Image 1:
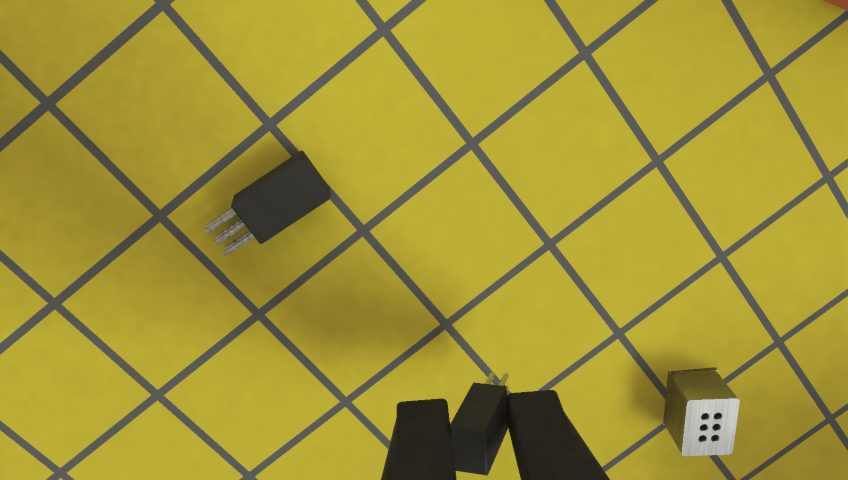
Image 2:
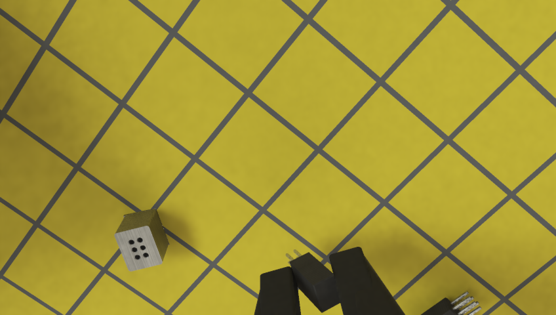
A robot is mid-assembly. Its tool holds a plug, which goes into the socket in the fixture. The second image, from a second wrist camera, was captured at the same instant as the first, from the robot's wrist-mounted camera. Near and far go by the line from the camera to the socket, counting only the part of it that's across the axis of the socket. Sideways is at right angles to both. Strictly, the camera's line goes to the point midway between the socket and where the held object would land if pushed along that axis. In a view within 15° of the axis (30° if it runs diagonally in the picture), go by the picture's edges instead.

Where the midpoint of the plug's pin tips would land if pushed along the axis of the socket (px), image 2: [292, 253]
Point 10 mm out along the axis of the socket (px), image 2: [130, 267]
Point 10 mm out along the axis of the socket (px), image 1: [730, 457]
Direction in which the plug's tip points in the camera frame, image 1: [0.33, -0.34, 0.88]
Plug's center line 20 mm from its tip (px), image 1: [470, 447]
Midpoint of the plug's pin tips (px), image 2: [293, 260]

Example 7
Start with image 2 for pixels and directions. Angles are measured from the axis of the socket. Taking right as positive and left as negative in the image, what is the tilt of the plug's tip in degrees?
-19°

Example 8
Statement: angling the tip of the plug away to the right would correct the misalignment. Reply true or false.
true

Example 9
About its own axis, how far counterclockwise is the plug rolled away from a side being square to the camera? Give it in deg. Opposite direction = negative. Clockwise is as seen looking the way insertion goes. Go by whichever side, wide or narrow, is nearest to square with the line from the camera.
-23
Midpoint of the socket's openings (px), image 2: [138, 249]

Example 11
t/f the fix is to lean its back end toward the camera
false

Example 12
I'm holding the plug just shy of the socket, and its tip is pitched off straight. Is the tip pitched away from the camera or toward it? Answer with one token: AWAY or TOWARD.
AWAY

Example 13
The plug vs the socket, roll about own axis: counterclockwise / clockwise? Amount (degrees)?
Counterclockwise, 3°
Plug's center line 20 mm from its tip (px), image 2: [325, 291]
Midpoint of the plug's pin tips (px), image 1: [499, 387]
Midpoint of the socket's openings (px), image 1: [710, 427]

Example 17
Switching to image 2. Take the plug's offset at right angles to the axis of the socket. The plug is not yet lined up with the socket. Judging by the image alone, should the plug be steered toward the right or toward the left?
Toward the left

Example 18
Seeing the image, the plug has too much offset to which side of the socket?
The right
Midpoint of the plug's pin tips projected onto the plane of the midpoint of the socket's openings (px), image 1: [497, 376]
